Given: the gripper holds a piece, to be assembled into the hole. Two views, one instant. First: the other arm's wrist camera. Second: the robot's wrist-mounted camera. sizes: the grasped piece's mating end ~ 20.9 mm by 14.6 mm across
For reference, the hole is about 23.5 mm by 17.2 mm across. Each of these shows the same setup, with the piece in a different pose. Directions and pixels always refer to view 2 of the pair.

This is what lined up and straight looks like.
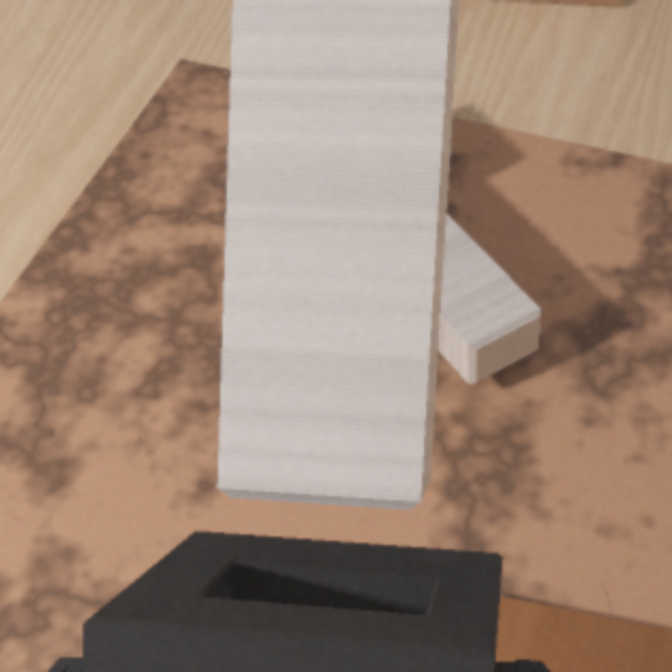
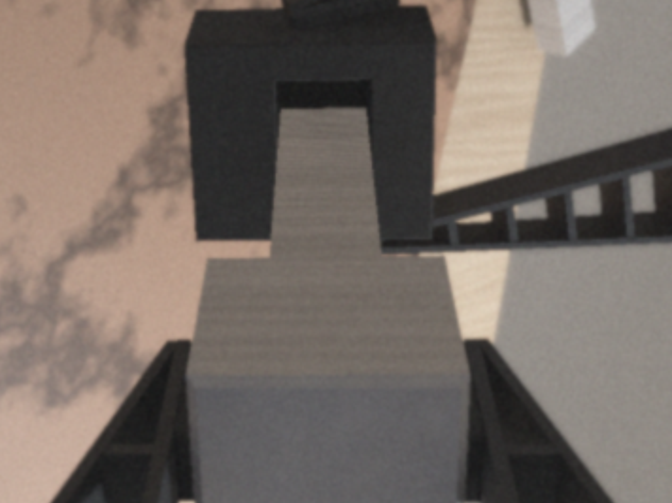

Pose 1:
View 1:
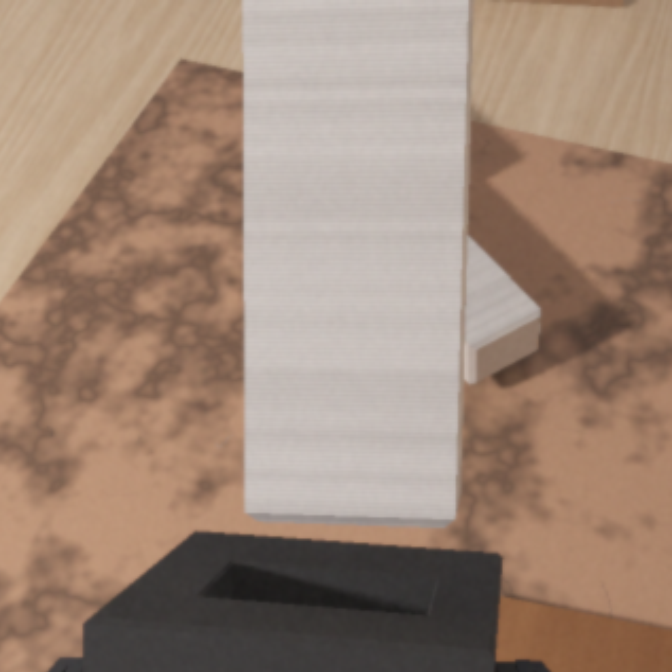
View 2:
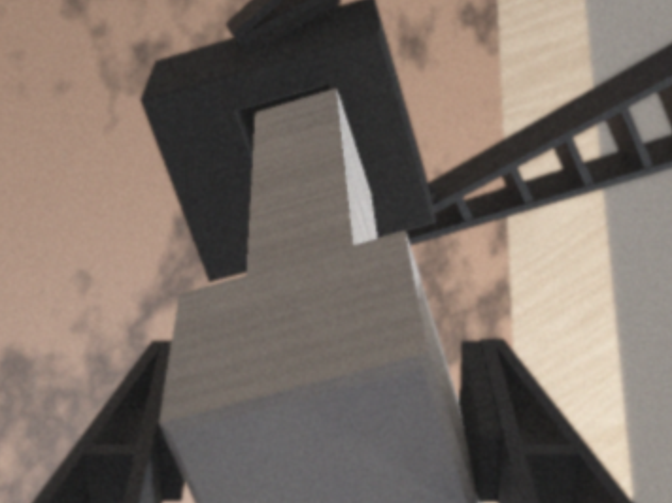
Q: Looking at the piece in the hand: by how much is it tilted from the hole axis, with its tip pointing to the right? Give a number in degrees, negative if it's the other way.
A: -1
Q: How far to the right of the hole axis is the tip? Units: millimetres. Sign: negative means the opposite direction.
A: 2
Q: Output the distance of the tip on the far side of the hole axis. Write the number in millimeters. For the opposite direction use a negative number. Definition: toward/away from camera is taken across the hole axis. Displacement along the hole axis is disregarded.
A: -5
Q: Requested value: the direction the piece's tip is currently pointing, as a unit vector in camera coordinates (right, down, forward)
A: [0.03, -0.43, 0.90]
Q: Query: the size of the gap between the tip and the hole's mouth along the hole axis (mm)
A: 9 mm

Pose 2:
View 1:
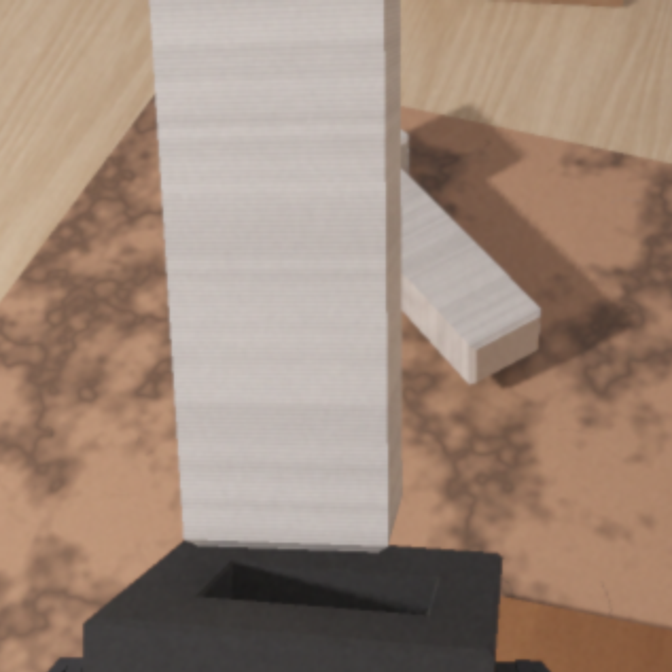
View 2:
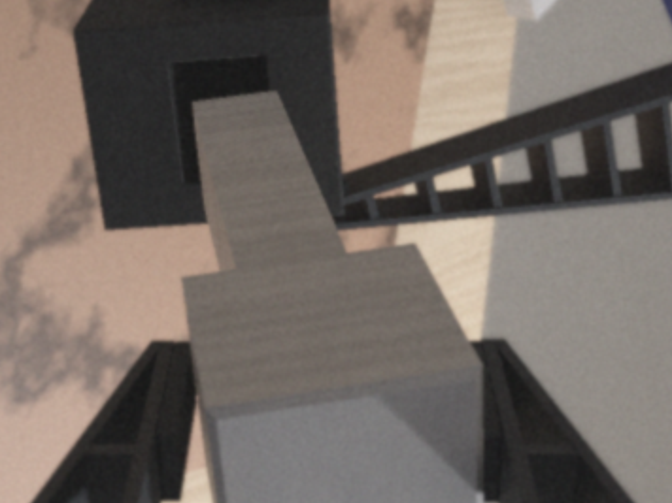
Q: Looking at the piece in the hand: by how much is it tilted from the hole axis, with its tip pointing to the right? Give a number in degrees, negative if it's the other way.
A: -11
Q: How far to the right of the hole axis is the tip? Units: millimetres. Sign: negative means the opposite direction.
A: 4
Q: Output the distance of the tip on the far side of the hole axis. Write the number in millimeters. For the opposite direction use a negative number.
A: 2
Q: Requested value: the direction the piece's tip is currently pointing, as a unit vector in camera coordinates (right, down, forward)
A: [-0.13, -0.44, 0.89]
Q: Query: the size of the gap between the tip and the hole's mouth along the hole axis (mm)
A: 7 mm
